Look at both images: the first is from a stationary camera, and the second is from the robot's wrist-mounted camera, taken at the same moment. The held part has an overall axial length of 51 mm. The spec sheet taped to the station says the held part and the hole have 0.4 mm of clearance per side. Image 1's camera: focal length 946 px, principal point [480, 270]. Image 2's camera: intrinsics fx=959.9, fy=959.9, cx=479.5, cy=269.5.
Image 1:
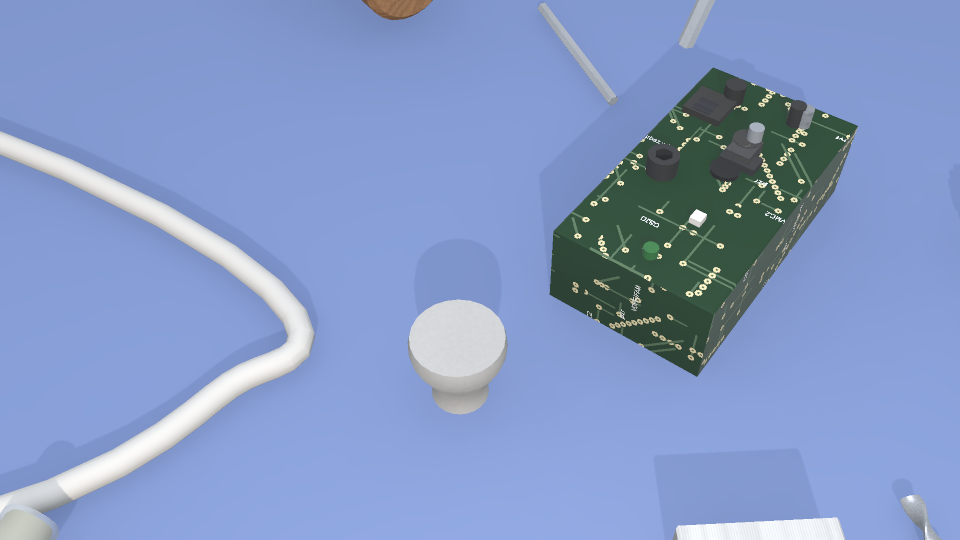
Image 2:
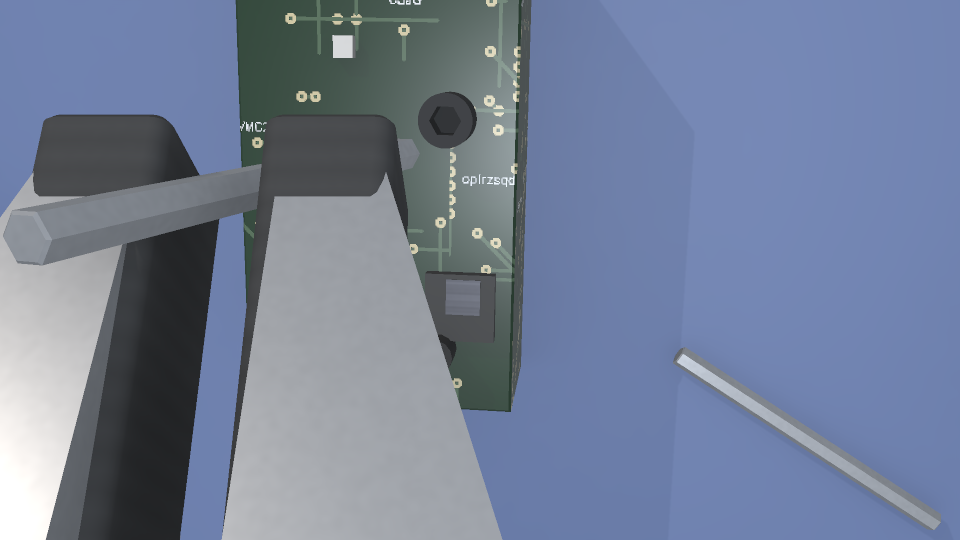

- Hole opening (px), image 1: [664, 154]
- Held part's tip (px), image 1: [685, 43]
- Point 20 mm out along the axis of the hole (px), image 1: [676, 83]
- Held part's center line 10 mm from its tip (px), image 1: [703, 6]
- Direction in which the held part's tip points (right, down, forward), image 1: [-0.17, 0.54, 0.82]
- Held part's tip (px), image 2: [405, 153]
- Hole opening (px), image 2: [445, 120]
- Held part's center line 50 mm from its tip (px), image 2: [37, 235]
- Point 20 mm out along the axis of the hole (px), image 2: [419, 131]
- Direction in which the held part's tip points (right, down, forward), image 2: [0.33, -0.20, 0.92]
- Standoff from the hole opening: 29 mm
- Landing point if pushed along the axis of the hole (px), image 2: [445, 132]
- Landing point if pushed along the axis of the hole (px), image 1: [666, 150]
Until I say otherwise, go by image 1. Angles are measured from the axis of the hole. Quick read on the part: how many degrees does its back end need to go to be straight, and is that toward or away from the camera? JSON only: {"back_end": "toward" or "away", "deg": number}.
{"back_end": "away", "deg": 5}
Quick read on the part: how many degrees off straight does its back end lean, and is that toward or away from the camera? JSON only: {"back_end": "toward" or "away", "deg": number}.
{"back_end": "toward", "deg": 5}
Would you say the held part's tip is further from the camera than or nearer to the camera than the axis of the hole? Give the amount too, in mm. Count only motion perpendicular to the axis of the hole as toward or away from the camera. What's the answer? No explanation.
Further, 1 mm
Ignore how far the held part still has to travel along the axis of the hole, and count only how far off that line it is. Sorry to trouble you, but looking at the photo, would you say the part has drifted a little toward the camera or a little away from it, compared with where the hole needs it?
away
